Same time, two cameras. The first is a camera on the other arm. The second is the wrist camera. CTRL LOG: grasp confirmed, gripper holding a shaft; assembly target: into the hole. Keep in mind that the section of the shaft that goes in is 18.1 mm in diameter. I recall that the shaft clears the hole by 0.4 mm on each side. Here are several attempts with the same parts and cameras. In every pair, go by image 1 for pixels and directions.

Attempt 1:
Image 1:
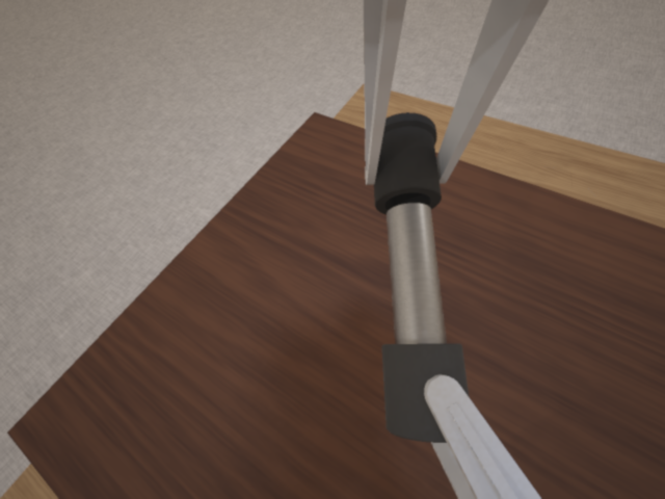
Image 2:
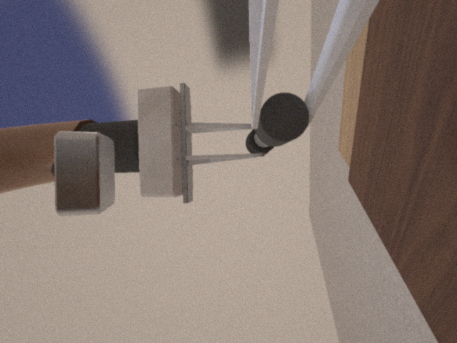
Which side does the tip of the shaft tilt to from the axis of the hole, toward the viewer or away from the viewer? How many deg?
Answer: 0°
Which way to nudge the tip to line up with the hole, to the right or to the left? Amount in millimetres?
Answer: 0.0 mm
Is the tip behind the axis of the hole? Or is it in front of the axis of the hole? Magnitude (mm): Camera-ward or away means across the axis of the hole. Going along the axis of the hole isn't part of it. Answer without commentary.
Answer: 0.0 mm
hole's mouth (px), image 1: [407, 203]
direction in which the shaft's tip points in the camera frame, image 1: [-0.01, -0.95, 0.31]
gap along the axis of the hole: 4.2 mm

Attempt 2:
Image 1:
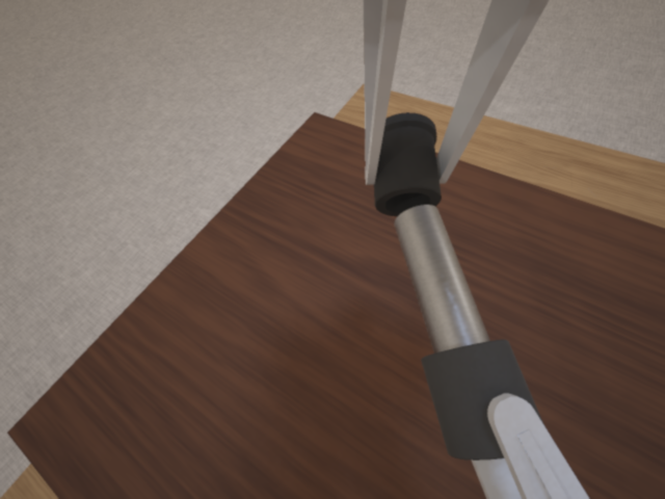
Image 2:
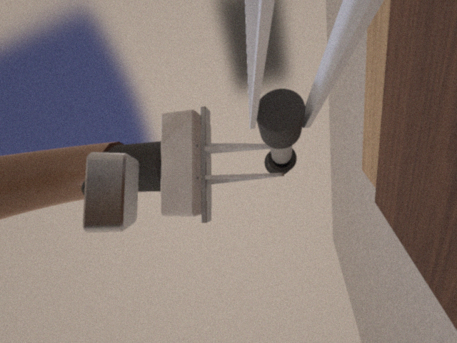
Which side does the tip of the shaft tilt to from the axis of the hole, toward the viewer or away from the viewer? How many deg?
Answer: away, 6°
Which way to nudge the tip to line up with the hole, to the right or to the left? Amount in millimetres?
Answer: left, 2.8 mm
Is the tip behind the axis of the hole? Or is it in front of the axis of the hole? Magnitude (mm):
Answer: in front, 1.2 mm
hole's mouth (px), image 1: [407, 203]
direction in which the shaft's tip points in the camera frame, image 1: [-0.17, -0.88, 0.44]
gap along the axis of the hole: 7.5 mm

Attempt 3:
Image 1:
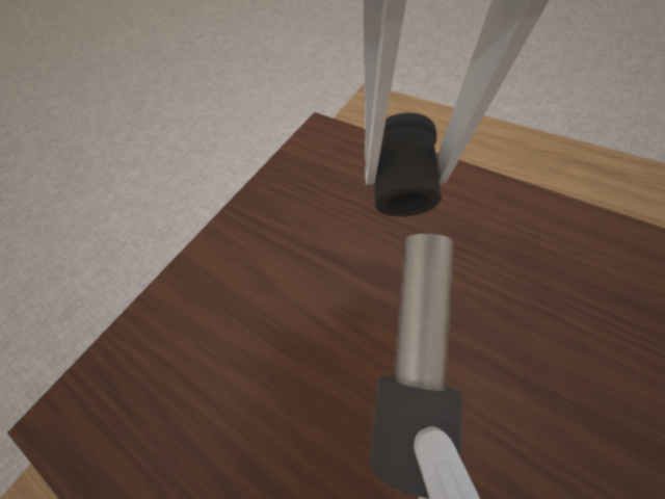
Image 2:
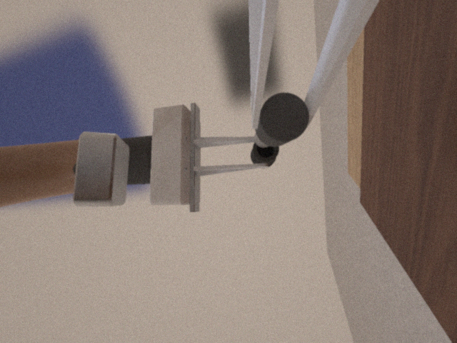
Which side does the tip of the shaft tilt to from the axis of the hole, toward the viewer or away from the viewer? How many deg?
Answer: toward, 1°
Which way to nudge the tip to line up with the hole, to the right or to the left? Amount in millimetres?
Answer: left, 6.8 mm
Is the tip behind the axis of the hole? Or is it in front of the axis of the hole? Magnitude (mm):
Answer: in front, 1.7 mm
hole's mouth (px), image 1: [407, 203]
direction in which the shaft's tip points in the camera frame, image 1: [0.15, -0.96, 0.25]
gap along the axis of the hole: 18.2 mm

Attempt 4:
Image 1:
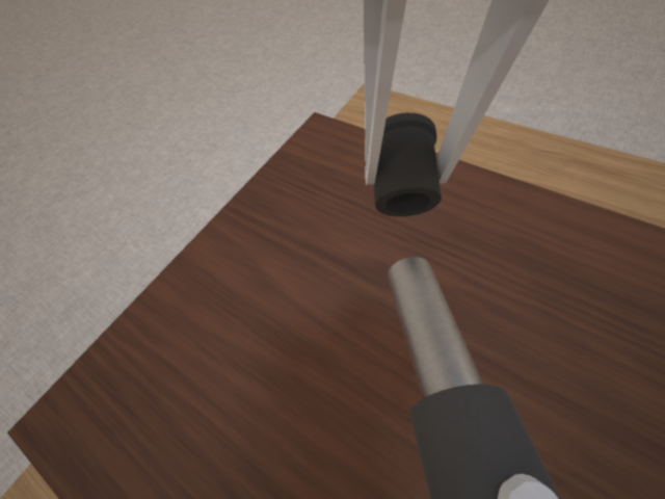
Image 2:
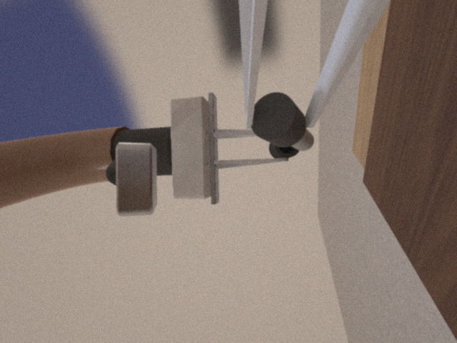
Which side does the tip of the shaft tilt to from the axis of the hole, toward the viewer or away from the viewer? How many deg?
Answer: away, 28°
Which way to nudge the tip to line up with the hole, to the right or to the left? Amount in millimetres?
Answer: right, 1.9 mm
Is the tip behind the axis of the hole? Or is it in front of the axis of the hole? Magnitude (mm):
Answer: behind, 7.2 mm
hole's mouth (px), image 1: [407, 203]
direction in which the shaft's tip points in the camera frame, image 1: [-0.08, -0.67, 0.74]
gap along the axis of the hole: 27.9 mm

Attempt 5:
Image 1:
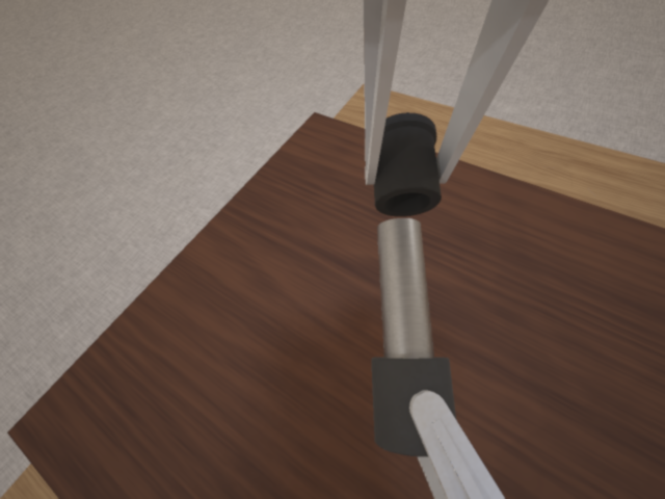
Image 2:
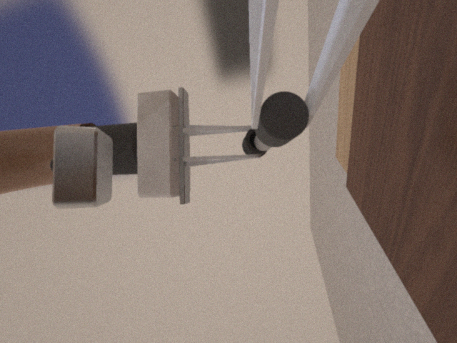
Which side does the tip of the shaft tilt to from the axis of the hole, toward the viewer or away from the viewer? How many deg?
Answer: 0°
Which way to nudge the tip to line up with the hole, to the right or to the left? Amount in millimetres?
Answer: right, 4.4 mm
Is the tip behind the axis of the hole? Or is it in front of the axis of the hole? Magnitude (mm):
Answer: behind, 2.8 mm
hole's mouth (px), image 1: [407, 203]
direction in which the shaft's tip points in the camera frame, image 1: [-0.01, -0.95, 0.31]
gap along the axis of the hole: 8.9 mm

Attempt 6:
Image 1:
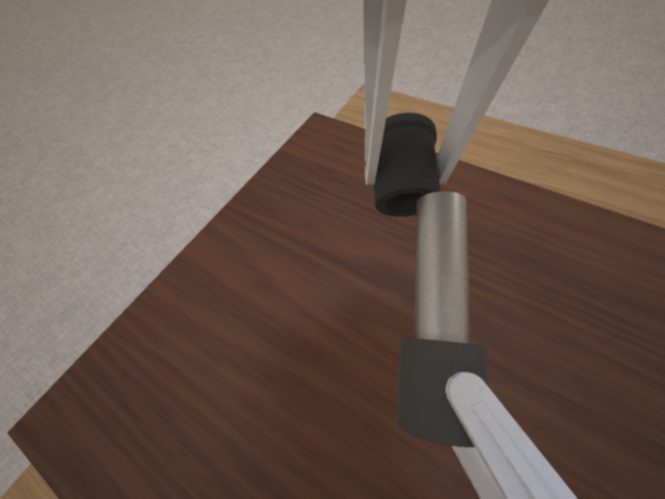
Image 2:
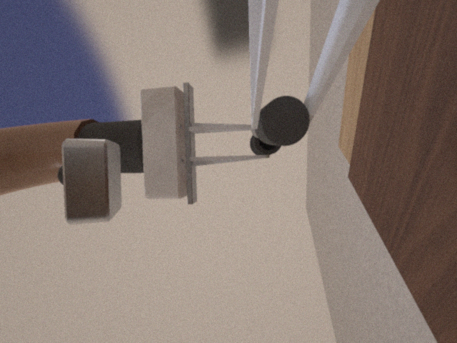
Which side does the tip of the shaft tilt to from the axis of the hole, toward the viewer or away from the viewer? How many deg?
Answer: 0°
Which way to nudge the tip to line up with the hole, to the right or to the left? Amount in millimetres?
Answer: left, 12.9 mm
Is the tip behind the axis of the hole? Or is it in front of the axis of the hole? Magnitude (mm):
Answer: in front, 4.6 mm
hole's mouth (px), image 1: [407, 203]
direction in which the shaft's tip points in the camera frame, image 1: [0.10, -0.96, 0.27]
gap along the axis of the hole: 3.7 mm
